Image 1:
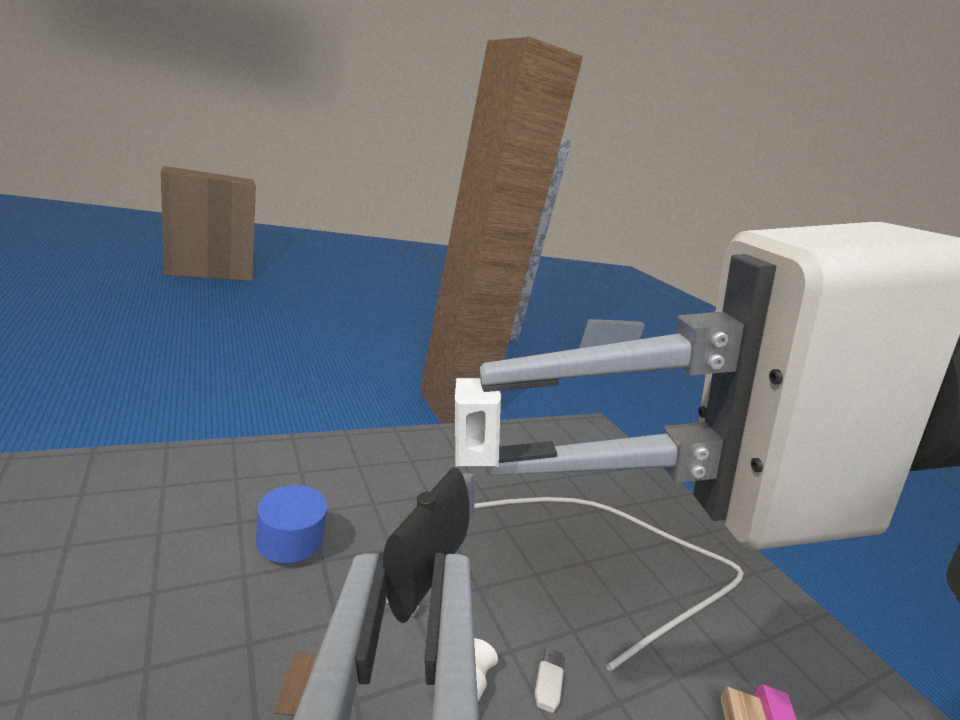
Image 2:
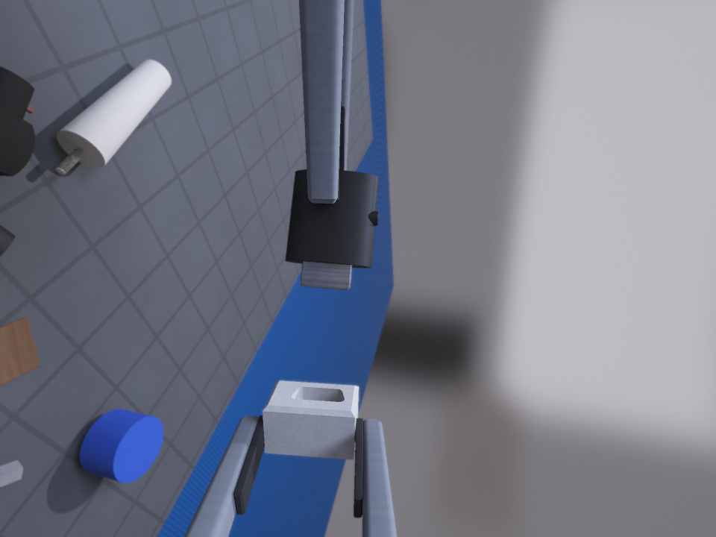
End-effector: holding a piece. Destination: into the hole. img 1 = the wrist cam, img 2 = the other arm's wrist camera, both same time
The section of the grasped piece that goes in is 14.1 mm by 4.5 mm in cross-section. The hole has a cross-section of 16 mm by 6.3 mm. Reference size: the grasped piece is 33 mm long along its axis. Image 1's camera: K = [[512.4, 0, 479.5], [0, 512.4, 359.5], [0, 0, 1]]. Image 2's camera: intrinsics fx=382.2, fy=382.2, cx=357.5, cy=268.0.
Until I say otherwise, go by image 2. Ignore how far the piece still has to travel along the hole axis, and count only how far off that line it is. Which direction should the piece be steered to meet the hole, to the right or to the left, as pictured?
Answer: It should be steered to the left.
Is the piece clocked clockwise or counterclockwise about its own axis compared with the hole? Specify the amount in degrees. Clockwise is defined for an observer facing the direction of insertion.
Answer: 0°
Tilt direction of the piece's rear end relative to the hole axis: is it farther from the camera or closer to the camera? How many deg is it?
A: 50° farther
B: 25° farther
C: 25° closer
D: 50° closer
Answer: B
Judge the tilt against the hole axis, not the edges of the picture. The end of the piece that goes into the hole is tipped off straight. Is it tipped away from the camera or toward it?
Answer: toward
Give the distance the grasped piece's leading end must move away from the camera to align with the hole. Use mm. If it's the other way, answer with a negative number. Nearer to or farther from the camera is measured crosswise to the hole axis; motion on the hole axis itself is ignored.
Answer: -2
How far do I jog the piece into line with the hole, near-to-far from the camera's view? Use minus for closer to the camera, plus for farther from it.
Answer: -2 mm
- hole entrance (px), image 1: (475, 431)
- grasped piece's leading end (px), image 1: (467, 493)
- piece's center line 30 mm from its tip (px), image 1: (407, 569)
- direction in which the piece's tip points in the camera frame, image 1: [0.42, -0.34, 0.84]
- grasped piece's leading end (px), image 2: (325, 288)
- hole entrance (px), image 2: (319, 394)
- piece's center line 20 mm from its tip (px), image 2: (332, 219)
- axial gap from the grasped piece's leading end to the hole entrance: 34 mm
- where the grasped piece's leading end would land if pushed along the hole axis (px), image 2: (325, 390)
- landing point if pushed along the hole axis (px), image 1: (469, 427)
